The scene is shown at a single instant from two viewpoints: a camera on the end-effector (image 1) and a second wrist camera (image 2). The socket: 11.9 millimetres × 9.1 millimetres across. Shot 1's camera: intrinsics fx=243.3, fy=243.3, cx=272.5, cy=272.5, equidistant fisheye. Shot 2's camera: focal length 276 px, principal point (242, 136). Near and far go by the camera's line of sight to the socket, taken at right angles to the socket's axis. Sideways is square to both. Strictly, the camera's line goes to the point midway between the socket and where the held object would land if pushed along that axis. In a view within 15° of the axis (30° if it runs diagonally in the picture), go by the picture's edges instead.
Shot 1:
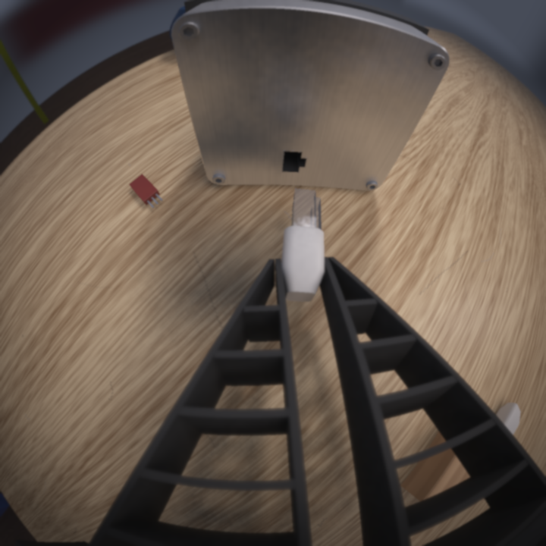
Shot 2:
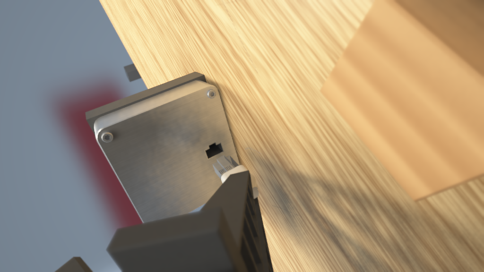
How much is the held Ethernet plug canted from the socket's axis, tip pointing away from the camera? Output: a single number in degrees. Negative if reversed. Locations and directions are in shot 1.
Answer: 3

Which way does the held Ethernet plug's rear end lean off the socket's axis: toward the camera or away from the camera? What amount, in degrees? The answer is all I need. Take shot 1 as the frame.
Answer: Toward, 3°

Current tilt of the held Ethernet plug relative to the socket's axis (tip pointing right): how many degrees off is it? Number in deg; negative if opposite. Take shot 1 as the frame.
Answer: 4

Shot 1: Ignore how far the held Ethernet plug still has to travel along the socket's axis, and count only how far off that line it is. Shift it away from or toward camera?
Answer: Away
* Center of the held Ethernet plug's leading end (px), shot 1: (303, 200)
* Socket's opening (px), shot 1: (291, 162)
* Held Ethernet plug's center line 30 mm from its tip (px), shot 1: (300, 285)
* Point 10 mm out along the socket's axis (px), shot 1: (293, 180)
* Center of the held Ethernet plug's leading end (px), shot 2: (222, 163)
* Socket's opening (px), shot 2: (214, 150)
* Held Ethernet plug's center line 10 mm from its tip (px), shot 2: (229, 172)
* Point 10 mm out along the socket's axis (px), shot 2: (220, 156)
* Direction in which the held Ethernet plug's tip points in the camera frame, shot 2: [-0.48, -0.40, 0.78]
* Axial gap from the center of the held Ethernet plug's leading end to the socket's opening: 22 mm
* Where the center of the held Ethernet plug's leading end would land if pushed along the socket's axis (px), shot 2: (207, 150)
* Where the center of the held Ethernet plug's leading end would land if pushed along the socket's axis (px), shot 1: (299, 155)
